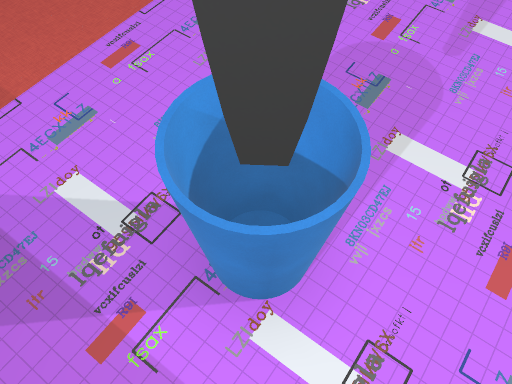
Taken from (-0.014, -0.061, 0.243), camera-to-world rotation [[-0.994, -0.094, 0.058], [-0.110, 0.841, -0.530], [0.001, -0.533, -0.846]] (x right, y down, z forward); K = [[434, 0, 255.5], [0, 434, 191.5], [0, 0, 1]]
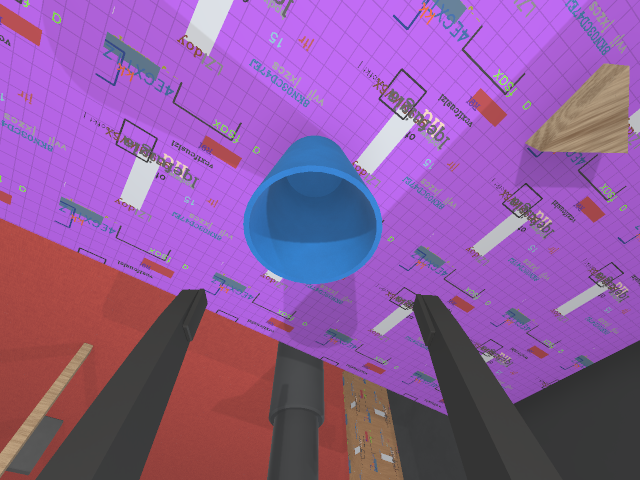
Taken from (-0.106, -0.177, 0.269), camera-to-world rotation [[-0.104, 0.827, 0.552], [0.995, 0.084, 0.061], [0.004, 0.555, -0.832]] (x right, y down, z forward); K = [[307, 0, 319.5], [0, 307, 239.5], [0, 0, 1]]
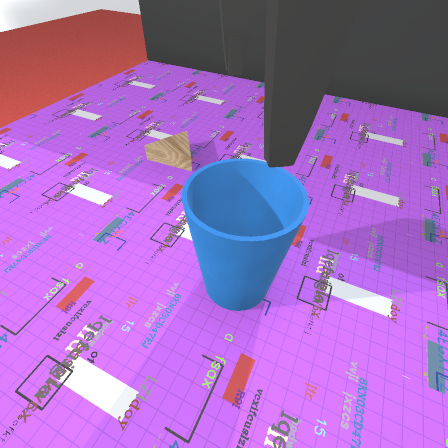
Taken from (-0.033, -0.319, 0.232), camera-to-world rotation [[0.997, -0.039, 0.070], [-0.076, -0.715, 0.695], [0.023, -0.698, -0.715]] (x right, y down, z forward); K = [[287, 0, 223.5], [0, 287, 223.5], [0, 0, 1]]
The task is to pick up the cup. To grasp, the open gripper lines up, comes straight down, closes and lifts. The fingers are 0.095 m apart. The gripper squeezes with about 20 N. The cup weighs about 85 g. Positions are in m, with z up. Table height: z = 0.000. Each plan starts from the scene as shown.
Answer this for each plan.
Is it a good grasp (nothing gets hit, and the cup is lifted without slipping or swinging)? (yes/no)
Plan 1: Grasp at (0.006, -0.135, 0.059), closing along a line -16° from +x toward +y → no
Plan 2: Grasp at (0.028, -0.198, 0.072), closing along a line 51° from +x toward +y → no
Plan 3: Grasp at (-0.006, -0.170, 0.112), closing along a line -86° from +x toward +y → no
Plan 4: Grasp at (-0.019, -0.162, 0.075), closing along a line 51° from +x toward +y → yes
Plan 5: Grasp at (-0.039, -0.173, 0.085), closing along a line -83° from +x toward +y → no
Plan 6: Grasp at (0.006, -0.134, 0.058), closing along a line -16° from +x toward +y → no
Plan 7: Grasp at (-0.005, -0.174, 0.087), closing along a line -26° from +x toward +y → yes
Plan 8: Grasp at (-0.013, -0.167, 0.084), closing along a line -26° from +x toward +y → no
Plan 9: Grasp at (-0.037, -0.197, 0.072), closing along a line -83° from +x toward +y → no
